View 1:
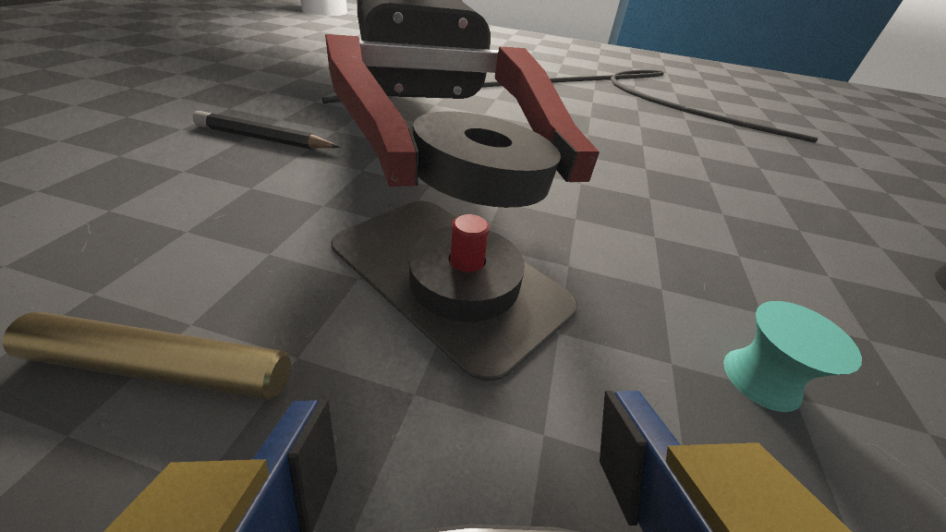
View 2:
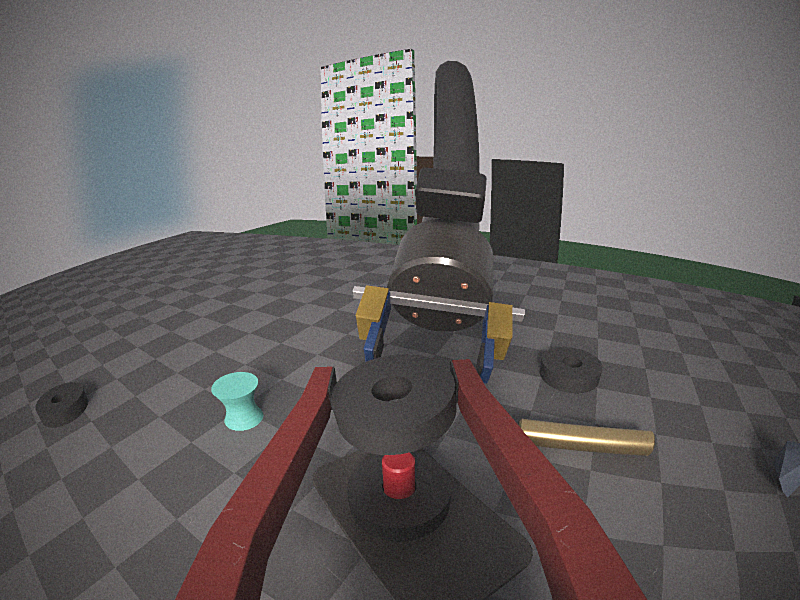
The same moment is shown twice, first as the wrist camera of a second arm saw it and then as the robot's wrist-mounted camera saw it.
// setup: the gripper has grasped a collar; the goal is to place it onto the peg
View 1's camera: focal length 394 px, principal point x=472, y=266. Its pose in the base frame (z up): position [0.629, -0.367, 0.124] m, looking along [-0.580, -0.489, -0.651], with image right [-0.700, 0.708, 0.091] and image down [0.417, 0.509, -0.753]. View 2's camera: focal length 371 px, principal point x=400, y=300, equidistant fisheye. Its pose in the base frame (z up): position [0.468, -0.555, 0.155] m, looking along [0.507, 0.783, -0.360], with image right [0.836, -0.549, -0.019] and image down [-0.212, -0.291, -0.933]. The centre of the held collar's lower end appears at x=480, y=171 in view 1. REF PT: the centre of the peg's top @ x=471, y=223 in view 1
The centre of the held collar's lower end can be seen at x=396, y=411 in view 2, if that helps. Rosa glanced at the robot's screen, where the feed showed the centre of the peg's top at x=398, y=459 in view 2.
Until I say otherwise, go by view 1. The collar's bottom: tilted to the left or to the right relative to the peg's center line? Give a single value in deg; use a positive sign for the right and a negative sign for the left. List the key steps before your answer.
Bottom at x=480, y=171
10 mm back along its center line: x=486, y=144
If it were straight, that would be at x=483, y=145
The difference has a component of 3.1 px to the right
At about 2.96 px/mm, that's 3.1 / 2.96 = 1.0 mm
Its top leans asin(1.0 / 10) = 6° that way, so its bottom points to the left
Answer: -6
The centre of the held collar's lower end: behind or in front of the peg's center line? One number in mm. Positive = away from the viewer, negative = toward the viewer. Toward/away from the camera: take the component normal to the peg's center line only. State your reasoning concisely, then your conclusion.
View 1: bottom at x=480, y=171, peg at x=471, y=223
View 2: bottom at x=396, y=411, peg at x=398, y=459
Let g be the gap along the axis, d the offset away from view 1's camera, and s the offset to the right in view 1
s ≈ 1.4 mm
In view 1 it looks 18.3 mm out along the axis: 0.82 g + 0.57 d = 18.3
In view 2 it looks 20.1 mm out along the axis: 0.7 g - 0.68 d + 0.21 s = 20.1
Solving: g = 24.8 mm, d = -3.6 mm
Answer: -3.6
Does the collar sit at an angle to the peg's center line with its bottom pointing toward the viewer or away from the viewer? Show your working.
Bottom at x=480, y=171
10 mm back along its center line: x=486, y=144
If it were straight, that would be at x=483, y=145
The difference has a component of 0.9 px away from the viewer
At about 1.23 px/mm, that's 0.9 / 1.23 = 0.7 mm
Its top leans asin(0.7 / 10) = 4° that way, so its bottom points toward the viewer
Answer: Toward
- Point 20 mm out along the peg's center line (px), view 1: x=476, y=178
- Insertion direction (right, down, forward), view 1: [-0.09, 0.75, 0.65]
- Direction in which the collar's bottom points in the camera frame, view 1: [-0.20, 0.78, 0.59]
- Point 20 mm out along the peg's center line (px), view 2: x=397, y=426
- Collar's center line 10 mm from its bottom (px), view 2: x=392, y=393
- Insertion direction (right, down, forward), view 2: [0.02, 0.93, 0.36]
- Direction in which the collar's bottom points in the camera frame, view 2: [0.14, 0.91, 0.40]
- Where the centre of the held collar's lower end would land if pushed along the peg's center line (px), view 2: x=397, y=453
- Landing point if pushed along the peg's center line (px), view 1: x=474, y=229
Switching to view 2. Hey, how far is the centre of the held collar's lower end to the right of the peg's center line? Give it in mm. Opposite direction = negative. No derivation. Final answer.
-0.2
